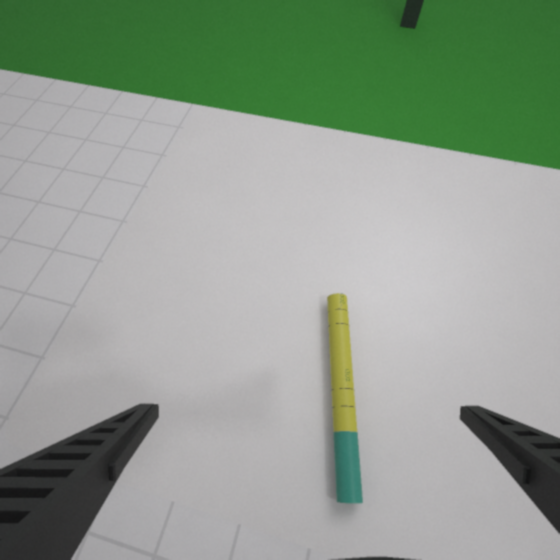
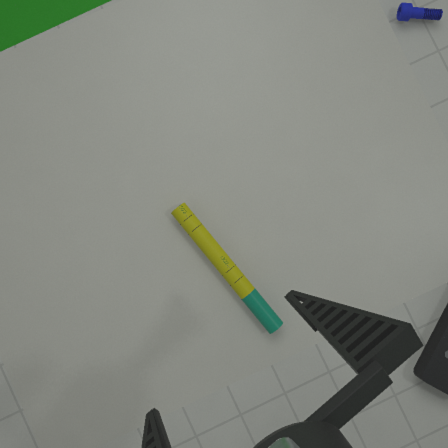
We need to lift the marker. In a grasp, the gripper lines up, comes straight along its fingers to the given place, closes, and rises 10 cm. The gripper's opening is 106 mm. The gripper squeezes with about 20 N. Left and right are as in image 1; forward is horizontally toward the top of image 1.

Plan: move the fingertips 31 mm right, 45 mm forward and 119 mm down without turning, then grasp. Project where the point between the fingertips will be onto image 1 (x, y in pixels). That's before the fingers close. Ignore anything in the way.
(338, 367)

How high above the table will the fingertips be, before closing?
15 mm

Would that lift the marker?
No.

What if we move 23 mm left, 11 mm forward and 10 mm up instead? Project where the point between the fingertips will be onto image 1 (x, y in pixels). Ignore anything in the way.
(244, 372)

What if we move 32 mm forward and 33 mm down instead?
(301, 349)

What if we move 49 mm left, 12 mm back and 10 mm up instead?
(157, 448)

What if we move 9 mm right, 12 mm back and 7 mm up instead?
(339, 447)
